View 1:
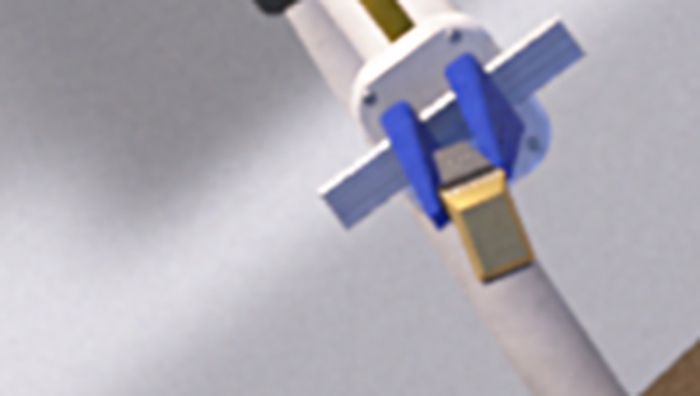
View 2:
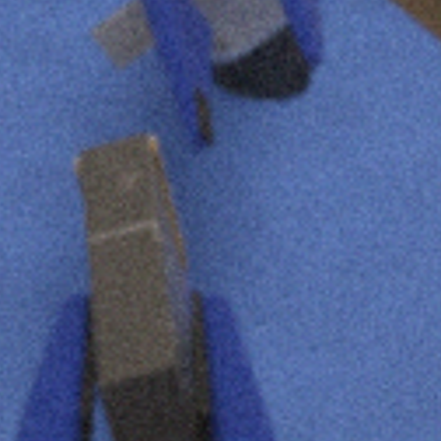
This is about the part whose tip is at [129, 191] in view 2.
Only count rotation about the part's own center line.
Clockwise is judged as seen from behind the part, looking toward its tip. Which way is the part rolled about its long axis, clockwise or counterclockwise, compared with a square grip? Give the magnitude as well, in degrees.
Counterclockwise, 15°

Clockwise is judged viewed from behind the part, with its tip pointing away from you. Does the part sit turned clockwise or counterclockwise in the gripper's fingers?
Counterclockwise
